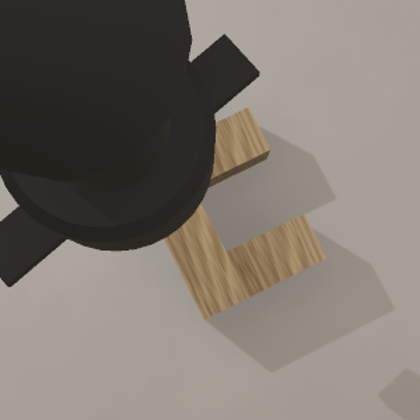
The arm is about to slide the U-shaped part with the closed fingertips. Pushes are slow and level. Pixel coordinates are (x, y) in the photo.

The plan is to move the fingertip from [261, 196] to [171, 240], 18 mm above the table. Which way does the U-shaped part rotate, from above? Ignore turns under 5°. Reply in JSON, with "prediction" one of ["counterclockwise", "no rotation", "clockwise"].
{"prediction": "no rotation"}
